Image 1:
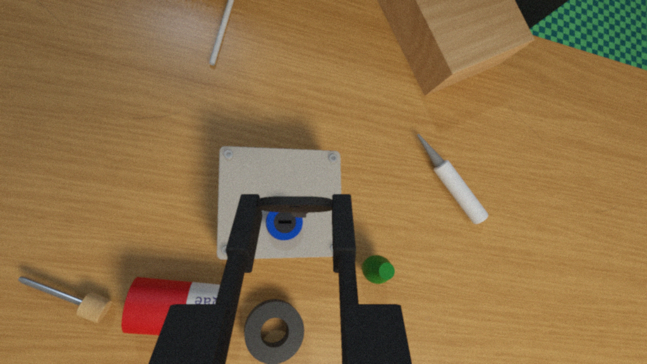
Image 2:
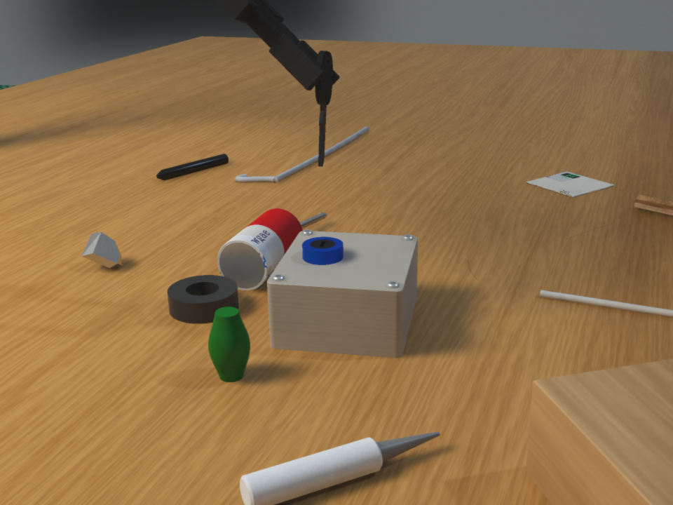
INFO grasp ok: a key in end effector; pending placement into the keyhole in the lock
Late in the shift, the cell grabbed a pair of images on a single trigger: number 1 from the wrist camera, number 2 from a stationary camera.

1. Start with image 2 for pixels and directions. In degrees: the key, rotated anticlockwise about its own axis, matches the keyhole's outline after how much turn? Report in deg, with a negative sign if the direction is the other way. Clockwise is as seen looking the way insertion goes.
1
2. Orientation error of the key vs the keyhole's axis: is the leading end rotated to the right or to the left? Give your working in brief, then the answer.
Leading end at (320, 166)
50 mm back along its center line: (324, 68)
If it were straight, that would be at (318, 69)
The difference has a component of 6.7 px to the right
At about 1.98 px/mm, that's 6.7 / 1.98 = 3.4 mm
Its rear end leans asin(3.4 / 50) = 4° that way, so its leading end points to the left
Answer: Left
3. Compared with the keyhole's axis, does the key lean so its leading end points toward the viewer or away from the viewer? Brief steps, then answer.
If it were straight, the key would be seen about 74° from end-on
It's seen about 87° from end-on
Its rear end leans 87 - 74 = 13° away from the viewer, so its leading end points toward the viewer
Answer: Toward
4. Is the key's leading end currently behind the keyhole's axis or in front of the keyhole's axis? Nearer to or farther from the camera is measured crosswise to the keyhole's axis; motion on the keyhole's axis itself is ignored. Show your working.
Leading end at (320, 166), keyhole at (322, 244)
Gap along the axis ≈ 44.4 mm
Pushed straight in, it lands at (322, 246)
Its miss has a component of 2.3 px toward the viewer
Scale that way ≈ 0.67 px/mm
Offset = 2.3 / 0.67 = 3.4 mm
Answer: In front
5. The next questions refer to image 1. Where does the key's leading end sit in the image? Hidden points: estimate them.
(302, 215)
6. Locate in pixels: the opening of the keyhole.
(284, 221)
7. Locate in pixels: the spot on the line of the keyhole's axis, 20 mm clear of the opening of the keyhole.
(289, 219)
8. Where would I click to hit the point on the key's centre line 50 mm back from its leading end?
(295, 203)
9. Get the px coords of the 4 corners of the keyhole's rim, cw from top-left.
(278, 220), (291, 220), (291, 223), (278, 223)
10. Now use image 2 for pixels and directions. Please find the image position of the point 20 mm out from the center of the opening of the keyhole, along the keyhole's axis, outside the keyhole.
(321, 209)
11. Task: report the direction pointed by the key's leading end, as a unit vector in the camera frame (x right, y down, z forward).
[-0.05, 0.99, 0.16]
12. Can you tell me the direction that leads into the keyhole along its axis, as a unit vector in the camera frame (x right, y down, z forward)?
[0.02, 0.93, 0.37]
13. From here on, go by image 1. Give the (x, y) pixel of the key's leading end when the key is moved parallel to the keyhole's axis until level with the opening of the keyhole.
(290, 220)
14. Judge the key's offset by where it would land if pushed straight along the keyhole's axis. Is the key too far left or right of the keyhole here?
right
